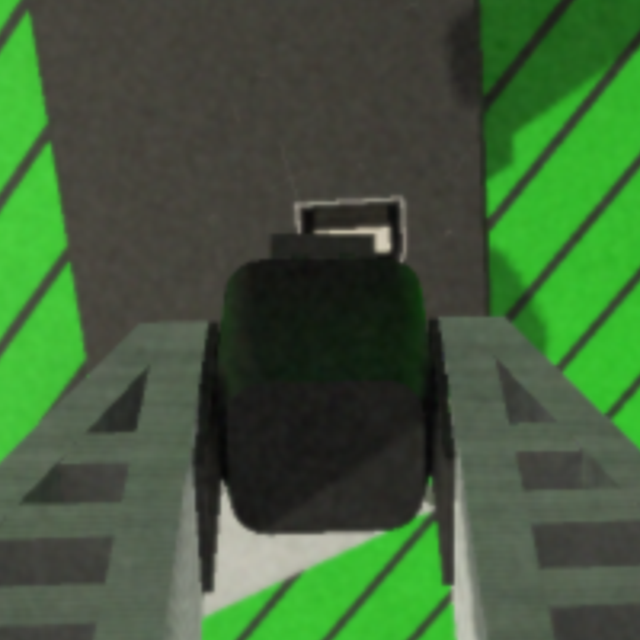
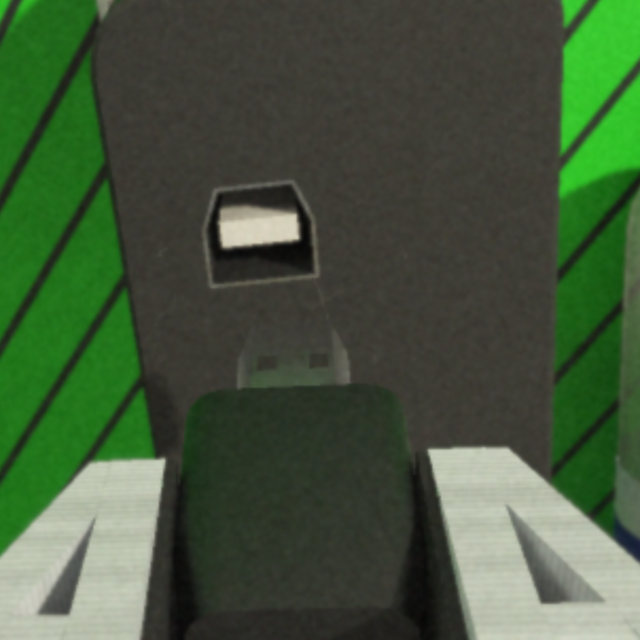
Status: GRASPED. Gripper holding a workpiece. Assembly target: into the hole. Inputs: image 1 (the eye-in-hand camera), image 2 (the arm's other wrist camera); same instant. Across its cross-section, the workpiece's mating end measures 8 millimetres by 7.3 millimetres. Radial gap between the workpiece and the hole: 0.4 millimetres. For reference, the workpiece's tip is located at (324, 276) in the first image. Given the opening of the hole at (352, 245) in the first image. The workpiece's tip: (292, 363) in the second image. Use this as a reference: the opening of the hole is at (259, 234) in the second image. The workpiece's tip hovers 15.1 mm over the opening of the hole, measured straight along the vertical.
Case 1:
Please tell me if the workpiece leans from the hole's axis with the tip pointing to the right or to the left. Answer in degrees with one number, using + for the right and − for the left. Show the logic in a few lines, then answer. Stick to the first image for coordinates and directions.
Tip at (324, 276)
30 mm back along its center line: (326, 445)
If it were straight, that would be at (326, 483)
The difference has a component of 1.5 px to the right
At about 15.76 px/mm, that's 1.5 / 15.76 = 0.1 mm
Its back end leans asin(0.1 / 30) = 0° that way
=> 0
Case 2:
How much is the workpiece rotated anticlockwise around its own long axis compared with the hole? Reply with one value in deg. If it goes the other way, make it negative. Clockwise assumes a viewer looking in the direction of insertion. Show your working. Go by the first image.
Across its tip, its midline runs from (272, 277) to (375, 275)
Matched to the hole, that would run from (273, 279) to (375, 272)
So it's rolled about 3° clockwise
=> -3
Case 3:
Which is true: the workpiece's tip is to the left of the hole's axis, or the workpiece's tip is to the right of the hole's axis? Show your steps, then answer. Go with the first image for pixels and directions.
Tip at (324, 276), hole at (352, 245)
Gap along the axis ≈ 15.1 mm
Pushed straight in, it lands at (323, 198)
Its miss has a component of 27.9 px to the left
Scale that way ≈ 11.66 px/mm
Offset = 27.9 / 11.66 = 2.4 mm
=> Left
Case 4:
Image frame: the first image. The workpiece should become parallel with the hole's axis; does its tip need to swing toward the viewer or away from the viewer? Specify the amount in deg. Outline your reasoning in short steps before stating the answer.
Tip at (324, 276)
30 mm back along its center line: (326, 445)
If it were straight, that would be at (326, 483)
The difference has a component of 37.0 px toward the viewer
At about 13.24 px/mm, that's 37.0 / 13.24 = 2.8 mm
Its back end leans asin(2.8 / 30) = 5° that way, so its tip points away from the viewer
=> Toward, 5°
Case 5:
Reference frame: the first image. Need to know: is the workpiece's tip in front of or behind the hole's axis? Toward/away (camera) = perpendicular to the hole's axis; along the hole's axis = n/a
In front
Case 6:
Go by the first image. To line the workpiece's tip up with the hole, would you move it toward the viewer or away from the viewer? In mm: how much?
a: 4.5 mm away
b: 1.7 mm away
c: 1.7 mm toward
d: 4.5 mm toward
a
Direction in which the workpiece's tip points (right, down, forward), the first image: [-0.12, -0.41, 0.90]
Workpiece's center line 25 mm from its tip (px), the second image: (300, 593)
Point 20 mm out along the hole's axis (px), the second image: (256, 338)
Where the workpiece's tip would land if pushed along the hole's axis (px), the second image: (290, 283)
